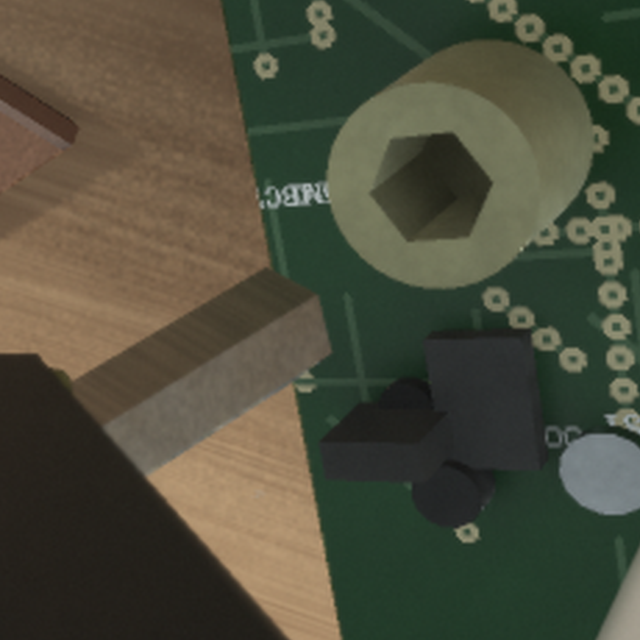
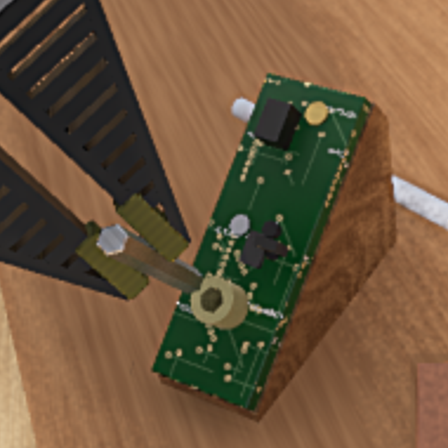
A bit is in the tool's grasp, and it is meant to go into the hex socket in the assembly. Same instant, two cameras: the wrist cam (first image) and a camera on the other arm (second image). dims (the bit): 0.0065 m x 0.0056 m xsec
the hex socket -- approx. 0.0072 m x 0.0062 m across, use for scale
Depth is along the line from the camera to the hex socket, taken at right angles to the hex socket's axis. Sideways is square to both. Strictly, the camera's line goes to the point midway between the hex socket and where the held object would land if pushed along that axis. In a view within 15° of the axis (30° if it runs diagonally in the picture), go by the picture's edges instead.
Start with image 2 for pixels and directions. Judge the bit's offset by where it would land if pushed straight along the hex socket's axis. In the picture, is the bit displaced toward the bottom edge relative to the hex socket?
No

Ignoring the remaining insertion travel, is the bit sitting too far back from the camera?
No.

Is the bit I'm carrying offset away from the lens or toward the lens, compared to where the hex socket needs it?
It's offset toward the lens.

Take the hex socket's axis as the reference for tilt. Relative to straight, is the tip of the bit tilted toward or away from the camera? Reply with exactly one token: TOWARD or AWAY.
AWAY

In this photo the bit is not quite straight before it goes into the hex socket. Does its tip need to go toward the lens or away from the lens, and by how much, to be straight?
Toward the lens, 11.7°

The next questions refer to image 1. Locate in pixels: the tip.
(285, 321)

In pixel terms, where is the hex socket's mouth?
(429, 188)

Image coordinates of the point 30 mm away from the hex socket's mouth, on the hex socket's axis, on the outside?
(174, 399)

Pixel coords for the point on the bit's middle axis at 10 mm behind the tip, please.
(161, 398)

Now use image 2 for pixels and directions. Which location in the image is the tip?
(191, 281)

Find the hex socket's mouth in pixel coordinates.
(211, 299)

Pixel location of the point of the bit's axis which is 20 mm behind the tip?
(161, 265)

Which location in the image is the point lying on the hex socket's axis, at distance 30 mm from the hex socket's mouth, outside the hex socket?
(146, 272)

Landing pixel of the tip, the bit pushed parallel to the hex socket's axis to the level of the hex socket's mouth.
(221, 294)

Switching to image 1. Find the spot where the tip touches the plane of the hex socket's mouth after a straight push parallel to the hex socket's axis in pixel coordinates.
(398, 226)

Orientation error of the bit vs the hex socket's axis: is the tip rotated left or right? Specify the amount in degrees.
Right, 10.7°

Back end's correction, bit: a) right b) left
a
